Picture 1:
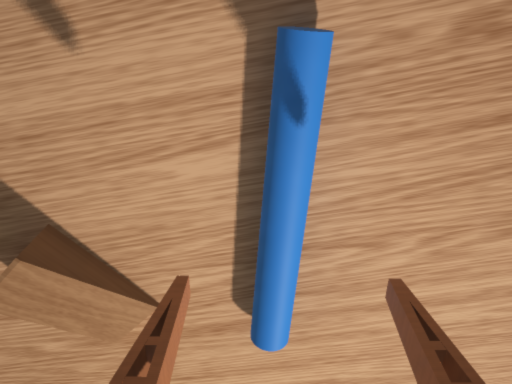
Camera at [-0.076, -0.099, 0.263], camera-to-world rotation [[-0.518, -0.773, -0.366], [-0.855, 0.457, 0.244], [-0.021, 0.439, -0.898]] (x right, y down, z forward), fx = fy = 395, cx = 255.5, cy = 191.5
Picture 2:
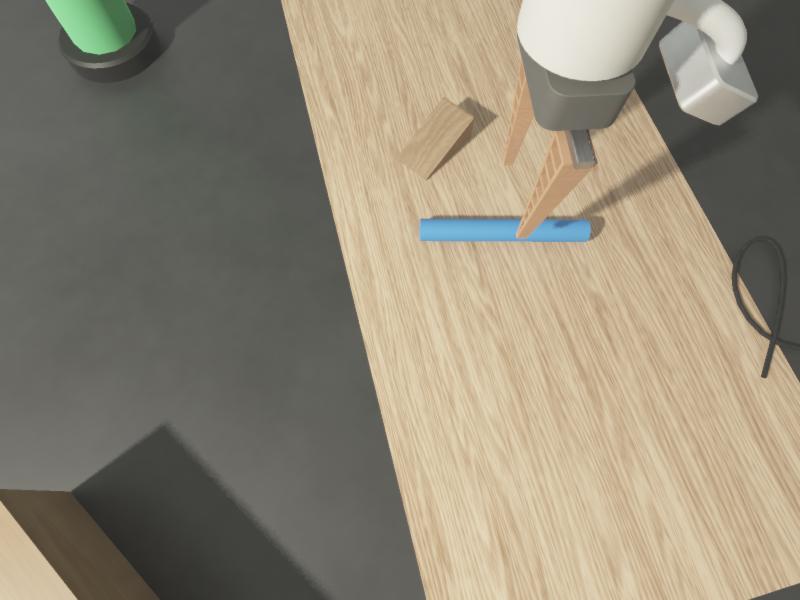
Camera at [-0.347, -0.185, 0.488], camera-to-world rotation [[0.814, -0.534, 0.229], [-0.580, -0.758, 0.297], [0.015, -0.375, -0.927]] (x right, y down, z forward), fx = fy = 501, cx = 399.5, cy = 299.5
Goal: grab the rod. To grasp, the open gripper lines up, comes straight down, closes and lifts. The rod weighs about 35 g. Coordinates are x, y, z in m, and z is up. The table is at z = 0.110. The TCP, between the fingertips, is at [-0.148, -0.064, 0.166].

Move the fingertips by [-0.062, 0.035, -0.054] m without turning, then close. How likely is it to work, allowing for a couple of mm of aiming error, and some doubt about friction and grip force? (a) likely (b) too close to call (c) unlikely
b
